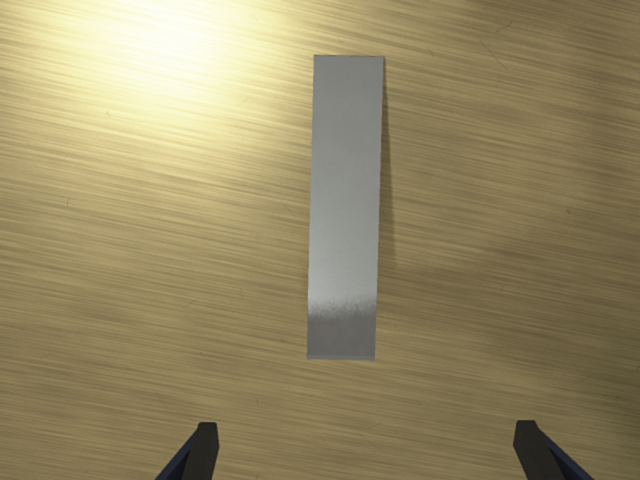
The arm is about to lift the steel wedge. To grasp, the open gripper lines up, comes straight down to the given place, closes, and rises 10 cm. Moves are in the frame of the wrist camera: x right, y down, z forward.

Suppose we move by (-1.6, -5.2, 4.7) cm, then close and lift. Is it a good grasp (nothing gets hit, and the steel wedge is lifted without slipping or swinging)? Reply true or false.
false

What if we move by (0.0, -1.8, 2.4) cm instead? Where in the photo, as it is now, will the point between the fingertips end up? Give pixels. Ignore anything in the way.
(359, 350)

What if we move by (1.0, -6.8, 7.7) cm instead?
(374, 201)

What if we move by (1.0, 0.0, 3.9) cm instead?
(384, 392)

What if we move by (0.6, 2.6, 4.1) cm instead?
(374, 464)
